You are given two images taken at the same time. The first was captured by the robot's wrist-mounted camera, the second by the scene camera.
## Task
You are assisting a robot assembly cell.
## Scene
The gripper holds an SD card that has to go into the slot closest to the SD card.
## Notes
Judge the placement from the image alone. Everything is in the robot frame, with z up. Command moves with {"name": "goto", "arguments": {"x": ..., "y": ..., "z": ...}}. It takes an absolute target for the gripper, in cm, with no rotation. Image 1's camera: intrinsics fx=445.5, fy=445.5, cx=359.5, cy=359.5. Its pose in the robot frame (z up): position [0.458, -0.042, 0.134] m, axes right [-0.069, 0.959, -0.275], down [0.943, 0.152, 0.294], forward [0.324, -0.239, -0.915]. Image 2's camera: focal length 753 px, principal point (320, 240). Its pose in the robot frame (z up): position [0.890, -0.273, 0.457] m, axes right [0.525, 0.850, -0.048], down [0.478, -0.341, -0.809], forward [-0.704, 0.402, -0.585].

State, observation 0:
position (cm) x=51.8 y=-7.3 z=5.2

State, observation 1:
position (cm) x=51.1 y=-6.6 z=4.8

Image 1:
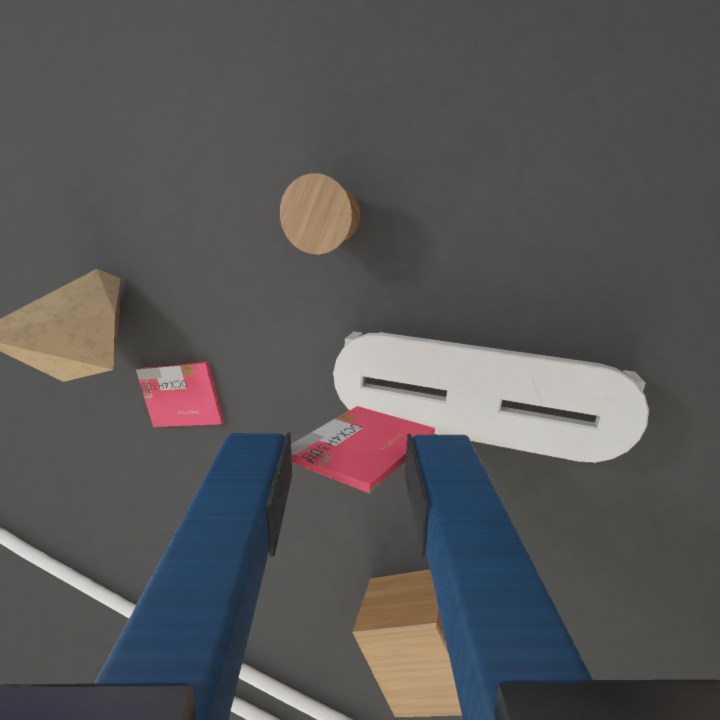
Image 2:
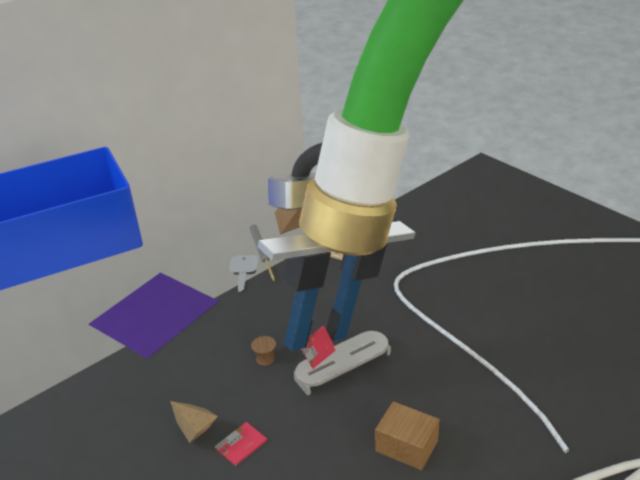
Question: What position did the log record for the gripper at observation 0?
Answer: x=51.8 y=-7.3 z=5.2
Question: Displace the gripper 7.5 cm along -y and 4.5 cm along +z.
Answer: {"name": "goto", "arguments": {"x": 51.1, "y": -14.1, "z": 9.3}}
